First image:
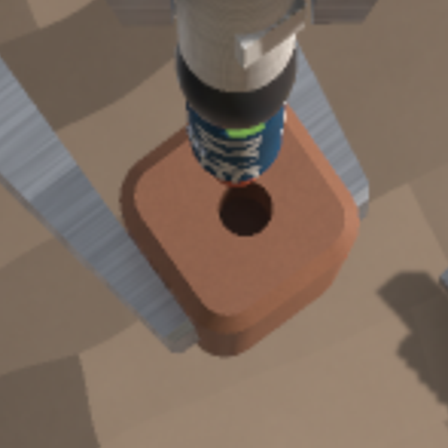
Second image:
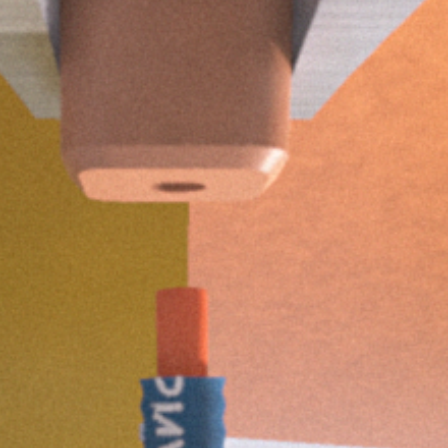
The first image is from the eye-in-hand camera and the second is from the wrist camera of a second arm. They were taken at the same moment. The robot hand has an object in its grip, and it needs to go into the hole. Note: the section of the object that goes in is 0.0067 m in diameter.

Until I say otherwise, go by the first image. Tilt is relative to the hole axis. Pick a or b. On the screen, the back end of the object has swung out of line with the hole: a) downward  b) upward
b

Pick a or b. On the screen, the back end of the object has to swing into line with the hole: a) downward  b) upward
a

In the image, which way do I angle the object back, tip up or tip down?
Tip up

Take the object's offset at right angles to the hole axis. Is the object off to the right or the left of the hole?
It's off to the left.

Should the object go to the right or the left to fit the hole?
It should go to the right.

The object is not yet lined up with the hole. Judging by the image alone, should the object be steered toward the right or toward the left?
Toward the right

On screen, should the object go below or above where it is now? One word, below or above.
below

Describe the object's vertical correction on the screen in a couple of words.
Move it down
